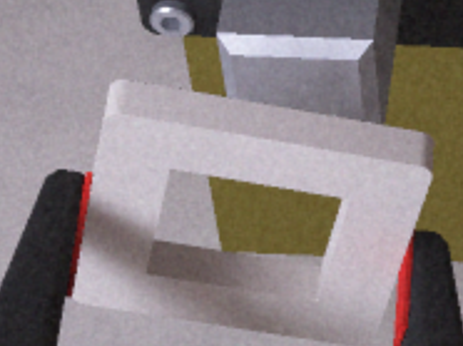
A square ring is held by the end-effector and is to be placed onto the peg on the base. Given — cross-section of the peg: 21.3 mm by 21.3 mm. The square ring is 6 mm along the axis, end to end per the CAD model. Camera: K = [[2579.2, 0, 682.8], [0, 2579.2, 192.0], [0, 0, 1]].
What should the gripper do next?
Swing the square ring's back end 3° left, pivoting on its leading end. Turn it 15° counterclockwise, as seen from its back end. Move the square ring 4.2 mm right. Then push it straight on.
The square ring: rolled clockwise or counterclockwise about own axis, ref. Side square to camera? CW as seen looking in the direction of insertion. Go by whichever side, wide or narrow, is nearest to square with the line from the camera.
Clockwise
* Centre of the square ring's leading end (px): (250, 202)
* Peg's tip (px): (299, 99)
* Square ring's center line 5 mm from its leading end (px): (247, 231)
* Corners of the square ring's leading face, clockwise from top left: (111, 75), (437, 133), (373, 314), (74, 267)
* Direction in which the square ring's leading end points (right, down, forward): [-0.01, -0.78, 0.62]
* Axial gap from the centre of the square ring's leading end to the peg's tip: 19.4 mm
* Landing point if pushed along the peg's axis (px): (269, 92)
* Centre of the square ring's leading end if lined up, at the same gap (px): (281, 208)
